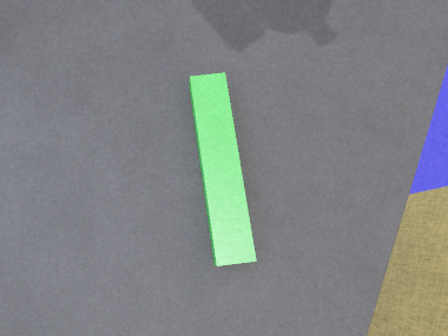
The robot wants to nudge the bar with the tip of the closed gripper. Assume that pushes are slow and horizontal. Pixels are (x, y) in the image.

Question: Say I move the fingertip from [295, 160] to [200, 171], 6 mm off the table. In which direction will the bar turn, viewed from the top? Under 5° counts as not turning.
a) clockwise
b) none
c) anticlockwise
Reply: a
